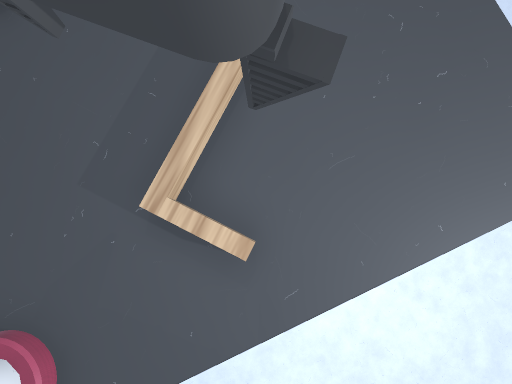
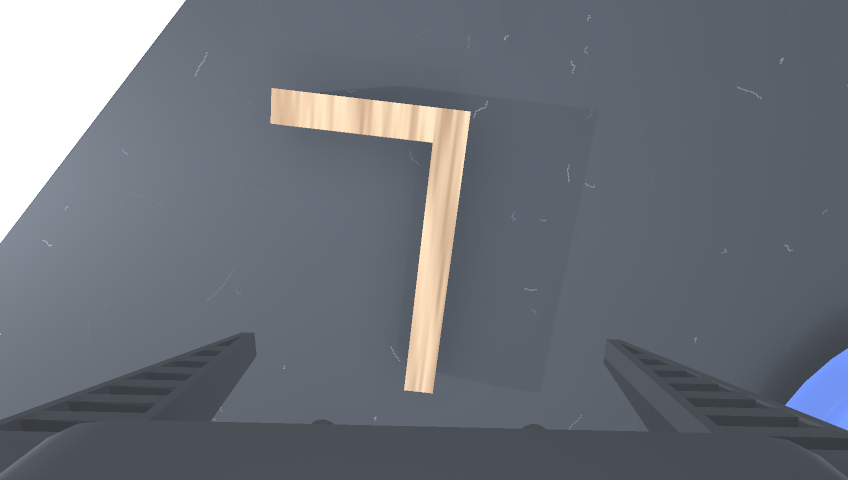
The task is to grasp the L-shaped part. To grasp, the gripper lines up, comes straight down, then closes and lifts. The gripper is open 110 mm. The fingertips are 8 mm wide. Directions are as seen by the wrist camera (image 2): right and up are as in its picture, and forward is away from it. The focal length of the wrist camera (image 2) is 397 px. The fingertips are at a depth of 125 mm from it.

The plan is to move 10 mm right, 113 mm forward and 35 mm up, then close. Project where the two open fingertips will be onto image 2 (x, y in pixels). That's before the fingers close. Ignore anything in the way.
(352, 236) and (535, 239)

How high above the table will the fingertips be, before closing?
10 mm

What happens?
It's held firmly, and lifts cleanly.

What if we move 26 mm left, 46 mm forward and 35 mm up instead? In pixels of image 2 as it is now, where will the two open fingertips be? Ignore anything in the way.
(239, 235) and (494, 238)

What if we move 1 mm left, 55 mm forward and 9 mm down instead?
(305, 333) and (547, 338)

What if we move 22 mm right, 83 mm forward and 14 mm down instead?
(365, 329) and (574, 333)
